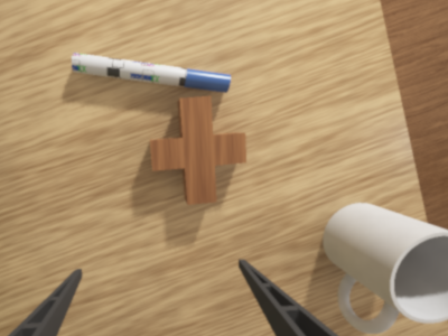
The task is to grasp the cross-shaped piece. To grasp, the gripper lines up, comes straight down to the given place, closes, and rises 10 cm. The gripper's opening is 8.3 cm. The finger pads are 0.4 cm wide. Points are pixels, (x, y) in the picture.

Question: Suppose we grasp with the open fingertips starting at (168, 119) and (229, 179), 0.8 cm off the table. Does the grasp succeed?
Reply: Yes
